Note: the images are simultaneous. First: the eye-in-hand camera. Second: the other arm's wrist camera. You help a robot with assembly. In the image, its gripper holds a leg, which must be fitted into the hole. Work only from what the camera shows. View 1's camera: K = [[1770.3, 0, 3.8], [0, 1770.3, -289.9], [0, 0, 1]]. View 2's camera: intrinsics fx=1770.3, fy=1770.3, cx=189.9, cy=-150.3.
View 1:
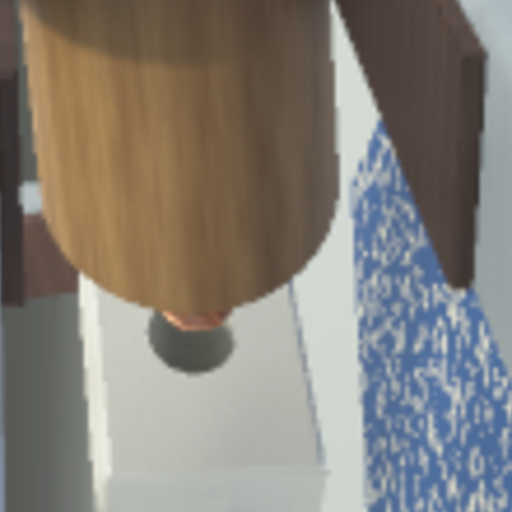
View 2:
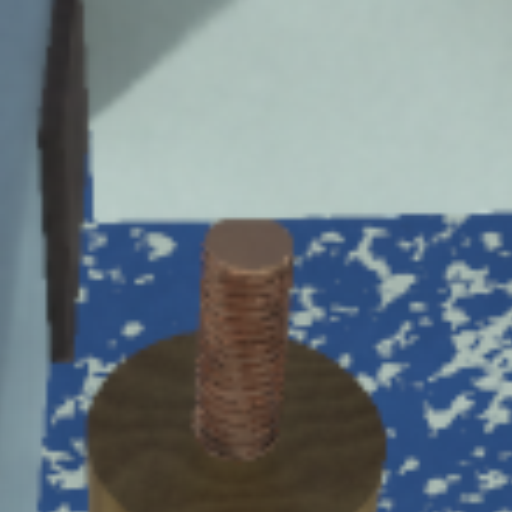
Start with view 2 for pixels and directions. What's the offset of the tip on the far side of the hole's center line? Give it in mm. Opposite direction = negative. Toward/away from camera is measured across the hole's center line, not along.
-0.5
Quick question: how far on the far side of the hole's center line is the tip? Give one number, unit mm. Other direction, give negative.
-0.5
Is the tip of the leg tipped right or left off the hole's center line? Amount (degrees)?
3 deg right
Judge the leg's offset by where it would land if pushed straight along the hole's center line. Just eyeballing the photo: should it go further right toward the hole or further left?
It should go further right.
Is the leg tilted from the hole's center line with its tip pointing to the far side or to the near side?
far side
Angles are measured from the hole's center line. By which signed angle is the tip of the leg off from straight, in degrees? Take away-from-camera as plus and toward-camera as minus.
+5°
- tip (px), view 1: (197, 296)
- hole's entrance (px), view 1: (191, 333)
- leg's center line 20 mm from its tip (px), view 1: (188, 185)
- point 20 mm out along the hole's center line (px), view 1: (200, 220)
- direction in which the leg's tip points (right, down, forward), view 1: [0.11, 0.73, 0.67]
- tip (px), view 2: (249, 241)
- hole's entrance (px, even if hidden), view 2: (286, 134)
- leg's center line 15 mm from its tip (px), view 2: (240, 375)
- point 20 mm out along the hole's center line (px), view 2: (282, 309)
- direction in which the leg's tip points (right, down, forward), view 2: [0.04, -0.89, -0.45]
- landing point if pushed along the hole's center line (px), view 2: (250, 137)
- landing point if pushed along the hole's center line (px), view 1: (192, 359)
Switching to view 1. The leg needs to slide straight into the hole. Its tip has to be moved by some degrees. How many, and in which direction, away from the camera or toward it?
4 degrees, toward the camera.
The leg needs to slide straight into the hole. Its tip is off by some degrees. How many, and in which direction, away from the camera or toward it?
4 degrees, away from the camera.
